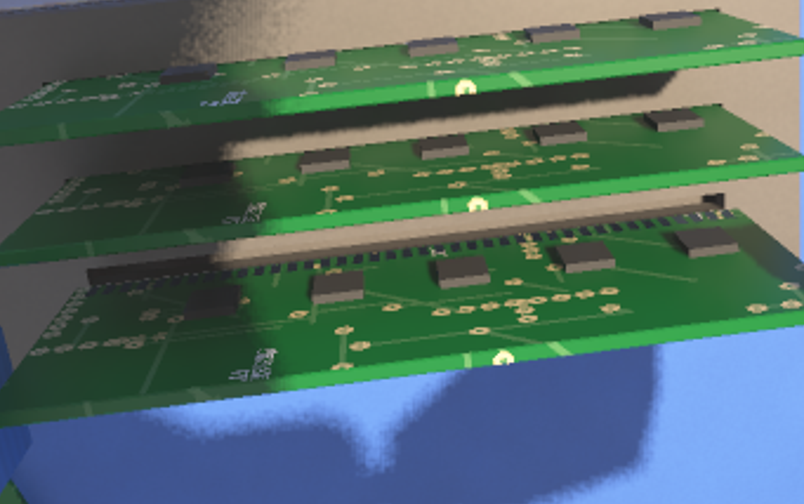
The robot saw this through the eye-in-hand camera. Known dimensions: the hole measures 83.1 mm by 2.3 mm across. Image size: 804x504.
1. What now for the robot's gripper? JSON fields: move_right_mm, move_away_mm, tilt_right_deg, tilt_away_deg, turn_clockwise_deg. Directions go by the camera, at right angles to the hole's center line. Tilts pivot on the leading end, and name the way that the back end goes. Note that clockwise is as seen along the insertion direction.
{"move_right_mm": -0.1, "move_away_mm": 0.0, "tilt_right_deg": 0, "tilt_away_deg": 0, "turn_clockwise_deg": 0}
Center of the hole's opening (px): (411, 238)
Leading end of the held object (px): (413, 253)
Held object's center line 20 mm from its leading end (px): (420, 306)
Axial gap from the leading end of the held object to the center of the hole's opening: 6.6 mm
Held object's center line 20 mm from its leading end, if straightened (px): (420, 306)
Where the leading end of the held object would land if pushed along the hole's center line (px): (411, 238)
